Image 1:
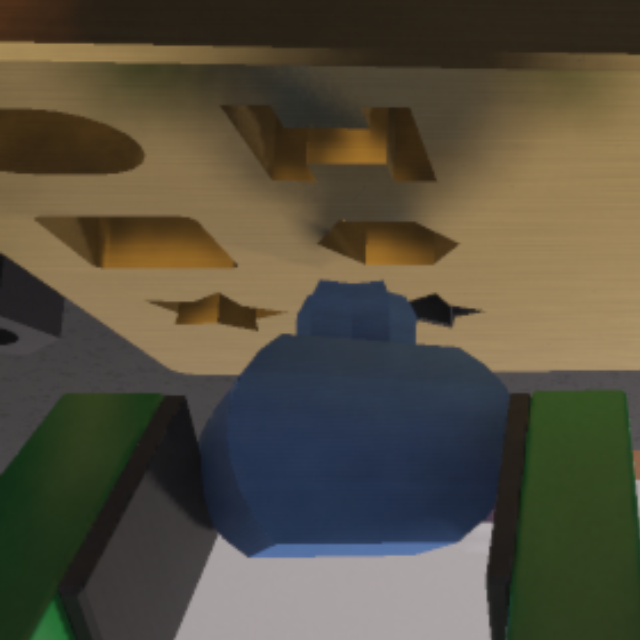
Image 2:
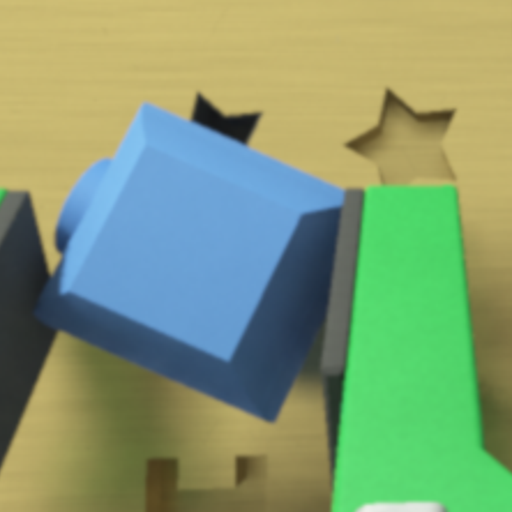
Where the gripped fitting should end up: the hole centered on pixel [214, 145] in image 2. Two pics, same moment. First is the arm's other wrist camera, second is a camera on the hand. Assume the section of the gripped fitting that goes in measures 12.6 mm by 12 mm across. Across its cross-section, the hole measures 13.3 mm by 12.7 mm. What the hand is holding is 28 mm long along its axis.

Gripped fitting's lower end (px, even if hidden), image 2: (243, 274)
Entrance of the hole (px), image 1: (424, 311)
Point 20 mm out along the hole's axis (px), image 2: (176, 117)
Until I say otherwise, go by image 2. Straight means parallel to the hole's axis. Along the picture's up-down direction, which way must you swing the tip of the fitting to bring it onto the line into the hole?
Upward
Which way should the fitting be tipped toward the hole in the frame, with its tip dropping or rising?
rising
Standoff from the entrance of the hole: 3.1 mm
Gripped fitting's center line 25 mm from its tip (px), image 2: (194, 254)
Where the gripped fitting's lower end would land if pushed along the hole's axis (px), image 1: (357, 265)
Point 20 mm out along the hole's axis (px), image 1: (420, 470)
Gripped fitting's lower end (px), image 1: (355, 291)
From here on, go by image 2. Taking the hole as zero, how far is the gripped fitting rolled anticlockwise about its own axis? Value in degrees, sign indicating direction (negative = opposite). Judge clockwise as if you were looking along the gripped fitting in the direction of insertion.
-25
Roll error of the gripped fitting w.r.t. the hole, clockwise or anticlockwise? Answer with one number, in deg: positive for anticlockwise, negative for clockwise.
-25
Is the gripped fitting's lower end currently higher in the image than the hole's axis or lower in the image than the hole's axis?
Lower
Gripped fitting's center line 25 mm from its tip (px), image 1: (351, 520)
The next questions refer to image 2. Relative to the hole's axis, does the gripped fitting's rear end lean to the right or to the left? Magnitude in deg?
Left, 1°
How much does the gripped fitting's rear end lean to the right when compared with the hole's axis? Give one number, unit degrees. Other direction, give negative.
-1
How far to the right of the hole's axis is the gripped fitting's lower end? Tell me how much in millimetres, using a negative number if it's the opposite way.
4.9
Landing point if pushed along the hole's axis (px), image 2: (248, 275)
